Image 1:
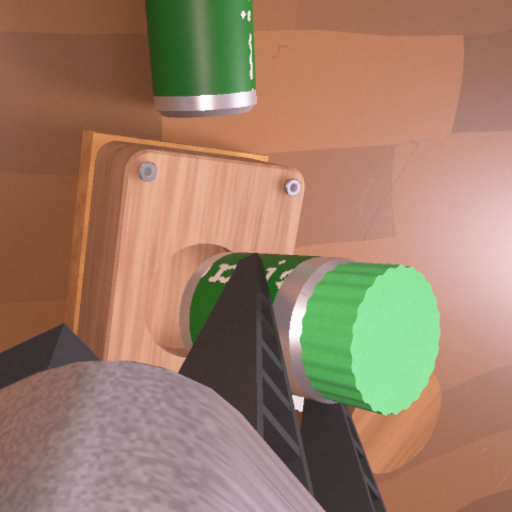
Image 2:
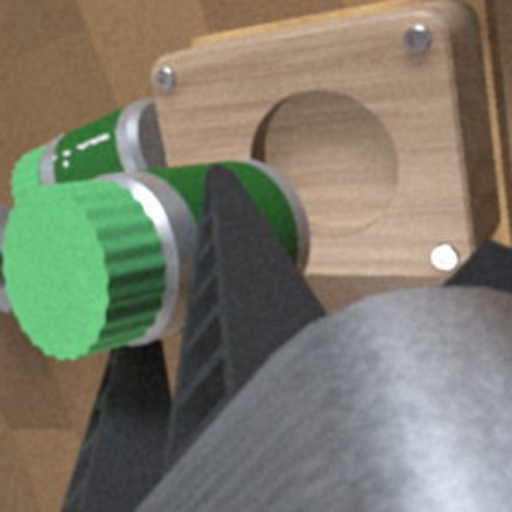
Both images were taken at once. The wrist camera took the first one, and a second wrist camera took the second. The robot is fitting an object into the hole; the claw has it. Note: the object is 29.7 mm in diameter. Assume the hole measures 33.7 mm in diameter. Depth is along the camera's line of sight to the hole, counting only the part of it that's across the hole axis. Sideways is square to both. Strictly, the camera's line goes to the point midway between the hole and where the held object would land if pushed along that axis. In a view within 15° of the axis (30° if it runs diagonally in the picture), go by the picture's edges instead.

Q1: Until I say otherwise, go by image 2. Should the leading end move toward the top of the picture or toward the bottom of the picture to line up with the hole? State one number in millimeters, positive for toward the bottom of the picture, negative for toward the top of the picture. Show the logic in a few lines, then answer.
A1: Leading end at (254, 232), hole at (320, 166)
Gap along the axis ≈ 25.1 mm
Pushed straight in, it lands at (304, 196)
Its miss has a component of 33.2 px toward the bottom of the picture
Scale that way ≈ 4.26 px/mm
Offset = 33.2 / 4.26 = 7.8 mm
Answer: -7.8
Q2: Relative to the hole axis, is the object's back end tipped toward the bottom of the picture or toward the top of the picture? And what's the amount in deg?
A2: Up, 8°
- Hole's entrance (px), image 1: (199, 301)
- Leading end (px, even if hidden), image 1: (223, 312)
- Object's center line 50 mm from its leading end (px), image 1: (395, 339)
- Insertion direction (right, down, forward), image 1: [-0.47, -0.27, 0.84]
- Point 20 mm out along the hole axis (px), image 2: (282, 191)
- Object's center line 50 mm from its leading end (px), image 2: (54, 272)
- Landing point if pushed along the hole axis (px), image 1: (180, 284)
